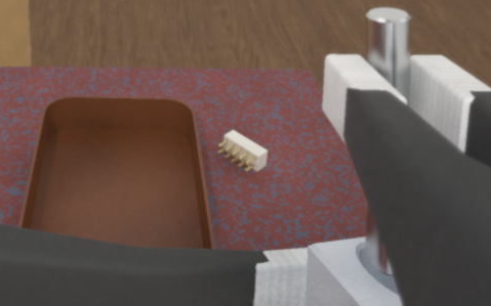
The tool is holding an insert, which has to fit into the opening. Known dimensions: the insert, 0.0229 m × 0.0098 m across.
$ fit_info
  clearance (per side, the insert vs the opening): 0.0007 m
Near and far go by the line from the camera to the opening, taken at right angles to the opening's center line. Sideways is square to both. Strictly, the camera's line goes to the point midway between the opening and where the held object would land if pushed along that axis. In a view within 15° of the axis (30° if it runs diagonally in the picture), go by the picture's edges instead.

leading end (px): (386, 253)
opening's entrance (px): (393, 269)
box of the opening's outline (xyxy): [359, 243, 432, 300]
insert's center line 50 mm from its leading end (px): (387, 54)
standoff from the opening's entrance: 2.1 mm
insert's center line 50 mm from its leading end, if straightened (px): (397, 56)
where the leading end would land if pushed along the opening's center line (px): (386, 261)

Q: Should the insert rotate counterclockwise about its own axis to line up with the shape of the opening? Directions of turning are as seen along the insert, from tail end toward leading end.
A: yes

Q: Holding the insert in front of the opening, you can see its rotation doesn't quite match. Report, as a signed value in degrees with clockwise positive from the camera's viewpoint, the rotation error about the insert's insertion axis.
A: +28 degrees

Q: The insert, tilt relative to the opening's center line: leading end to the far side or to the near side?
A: near side

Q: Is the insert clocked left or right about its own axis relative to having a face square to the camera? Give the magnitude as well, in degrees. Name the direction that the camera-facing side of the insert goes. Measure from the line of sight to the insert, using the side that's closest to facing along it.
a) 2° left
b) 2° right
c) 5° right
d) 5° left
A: c

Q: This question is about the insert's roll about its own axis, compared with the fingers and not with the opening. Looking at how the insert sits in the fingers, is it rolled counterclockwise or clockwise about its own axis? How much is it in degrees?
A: clockwise, 14°

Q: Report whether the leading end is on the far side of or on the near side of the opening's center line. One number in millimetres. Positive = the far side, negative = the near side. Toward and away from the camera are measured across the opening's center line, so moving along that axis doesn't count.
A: 3.3

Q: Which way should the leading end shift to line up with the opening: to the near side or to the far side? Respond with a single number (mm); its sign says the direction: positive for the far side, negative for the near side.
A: -3.3

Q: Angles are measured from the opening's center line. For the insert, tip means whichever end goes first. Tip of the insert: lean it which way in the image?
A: Left

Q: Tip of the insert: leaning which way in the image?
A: Right
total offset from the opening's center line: 3.8 mm
